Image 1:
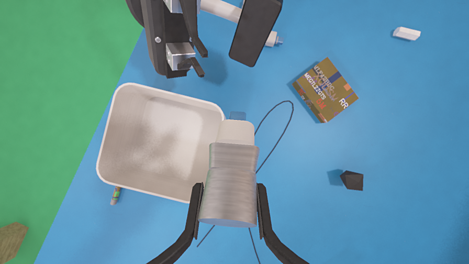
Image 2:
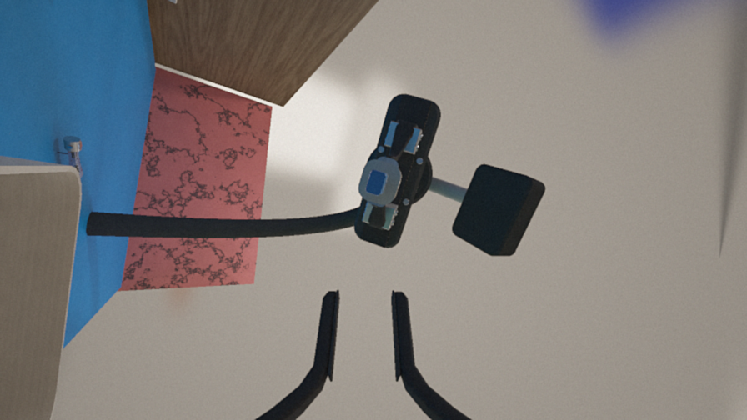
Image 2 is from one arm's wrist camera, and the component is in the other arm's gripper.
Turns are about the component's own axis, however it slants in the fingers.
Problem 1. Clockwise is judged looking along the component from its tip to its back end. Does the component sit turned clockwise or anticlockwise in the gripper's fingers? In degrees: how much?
0°
